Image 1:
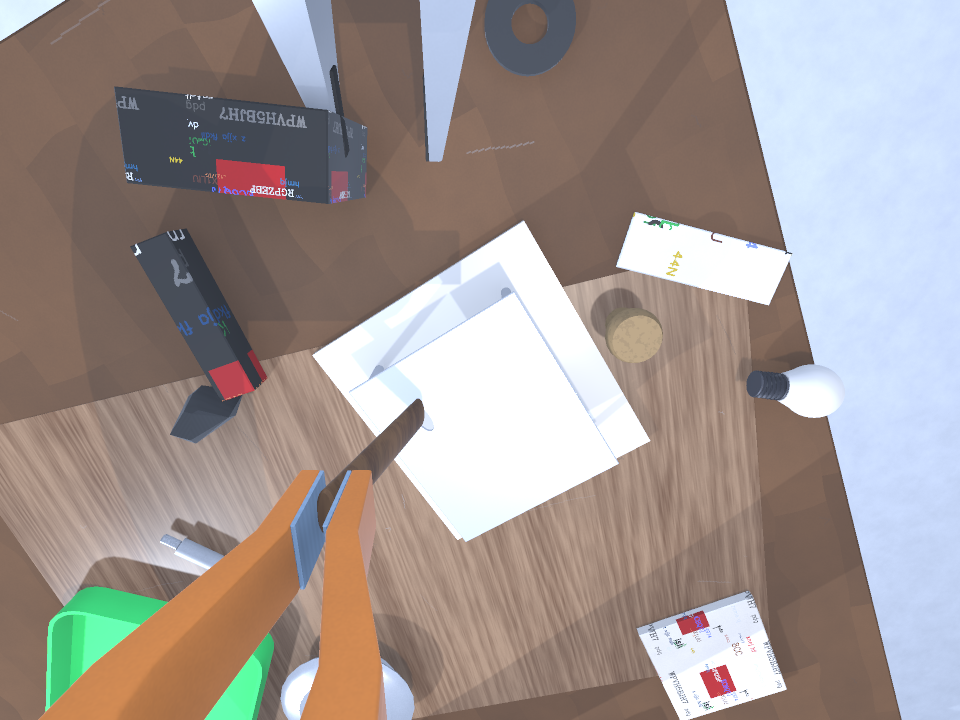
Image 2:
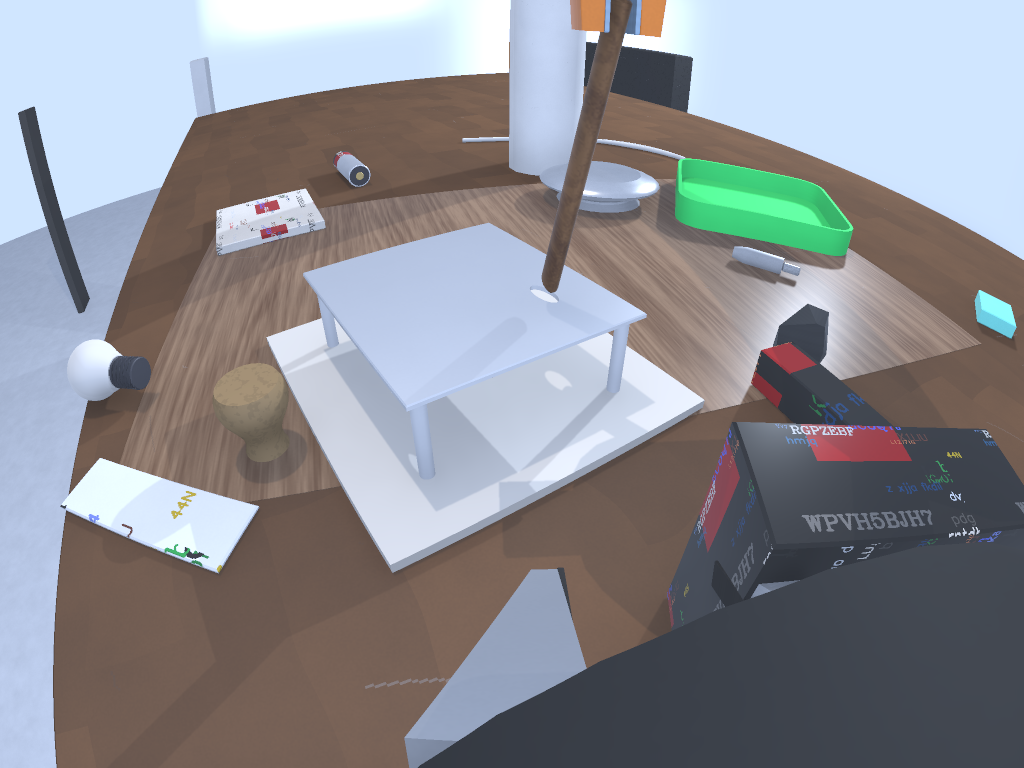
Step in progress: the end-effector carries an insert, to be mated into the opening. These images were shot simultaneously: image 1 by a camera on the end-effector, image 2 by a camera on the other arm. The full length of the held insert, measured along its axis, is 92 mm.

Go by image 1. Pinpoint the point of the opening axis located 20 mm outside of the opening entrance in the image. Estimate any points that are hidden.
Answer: (418, 440)

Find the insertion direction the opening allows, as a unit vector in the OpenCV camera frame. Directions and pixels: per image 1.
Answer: [0.00, -0.34, 0.94]

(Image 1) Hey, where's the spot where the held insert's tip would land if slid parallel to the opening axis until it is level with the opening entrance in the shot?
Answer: (420, 404)

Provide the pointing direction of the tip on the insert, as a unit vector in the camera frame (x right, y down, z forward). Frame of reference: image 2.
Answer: [-0.16, 0.67, 0.73]

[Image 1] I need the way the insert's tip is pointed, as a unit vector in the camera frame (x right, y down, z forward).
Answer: [0.15, -0.19, 0.97]

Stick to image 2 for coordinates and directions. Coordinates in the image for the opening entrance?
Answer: (544, 293)

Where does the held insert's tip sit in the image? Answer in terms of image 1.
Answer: (418, 412)

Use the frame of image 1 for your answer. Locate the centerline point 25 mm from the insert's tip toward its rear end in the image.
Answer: (401, 431)

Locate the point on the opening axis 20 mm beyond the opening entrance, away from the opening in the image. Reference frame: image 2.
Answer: (546, 240)

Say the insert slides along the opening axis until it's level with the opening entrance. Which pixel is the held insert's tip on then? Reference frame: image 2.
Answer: (548, 304)

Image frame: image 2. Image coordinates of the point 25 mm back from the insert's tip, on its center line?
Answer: (566, 216)

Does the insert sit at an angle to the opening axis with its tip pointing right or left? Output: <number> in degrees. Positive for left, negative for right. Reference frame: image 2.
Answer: 9

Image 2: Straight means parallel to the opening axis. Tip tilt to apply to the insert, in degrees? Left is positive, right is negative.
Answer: -9°

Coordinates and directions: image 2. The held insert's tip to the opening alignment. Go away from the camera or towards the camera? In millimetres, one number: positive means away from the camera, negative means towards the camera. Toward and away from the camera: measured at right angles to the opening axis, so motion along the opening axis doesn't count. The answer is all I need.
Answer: 7

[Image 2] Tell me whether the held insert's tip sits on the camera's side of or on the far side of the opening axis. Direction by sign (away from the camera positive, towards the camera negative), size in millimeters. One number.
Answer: -7

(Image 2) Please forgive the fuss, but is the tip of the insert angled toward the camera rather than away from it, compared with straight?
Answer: No

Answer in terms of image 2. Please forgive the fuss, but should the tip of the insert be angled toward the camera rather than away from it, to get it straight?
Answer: Yes

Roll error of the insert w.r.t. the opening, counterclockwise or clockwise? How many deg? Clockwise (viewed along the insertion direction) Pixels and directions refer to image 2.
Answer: 32 degrees clockwise

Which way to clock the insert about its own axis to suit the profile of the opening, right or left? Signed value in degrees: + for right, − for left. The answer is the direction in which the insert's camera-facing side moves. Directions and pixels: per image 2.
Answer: 32

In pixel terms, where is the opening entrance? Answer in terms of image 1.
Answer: (423, 419)

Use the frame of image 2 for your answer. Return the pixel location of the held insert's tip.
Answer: (549, 282)
